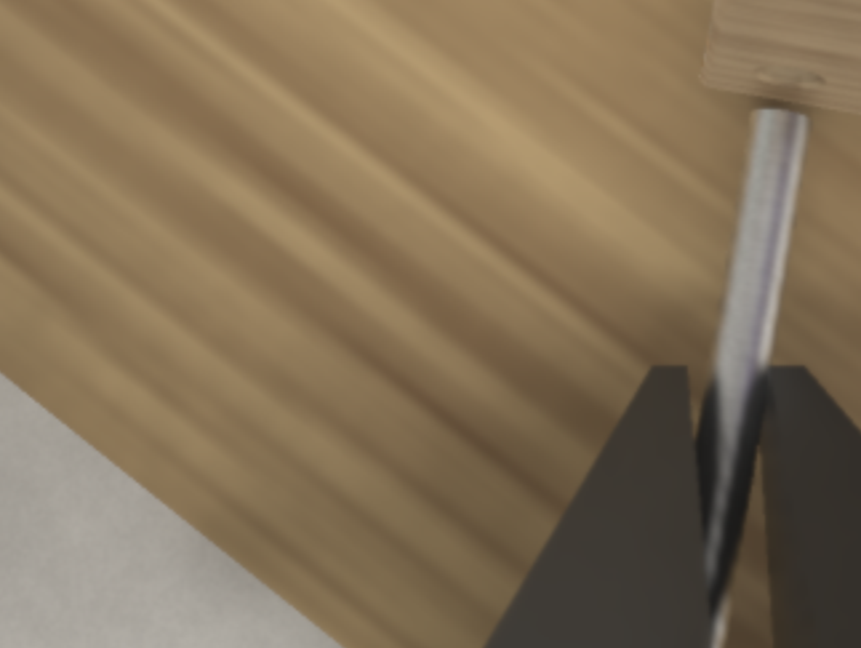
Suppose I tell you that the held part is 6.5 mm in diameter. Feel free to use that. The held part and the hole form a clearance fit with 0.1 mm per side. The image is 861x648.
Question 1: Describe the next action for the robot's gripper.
It's lined up and straight, so slide it straight in.
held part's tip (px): (781, 117)
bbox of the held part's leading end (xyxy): [750, 109, 812, 126]
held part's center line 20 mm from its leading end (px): (749, 307)
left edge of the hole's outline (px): (757, 72)
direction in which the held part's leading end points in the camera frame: [0.18, -0.98, 0.09]

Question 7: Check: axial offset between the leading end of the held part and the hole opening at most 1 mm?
no
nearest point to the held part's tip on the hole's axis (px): (782, 117)
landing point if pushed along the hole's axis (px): (788, 77)
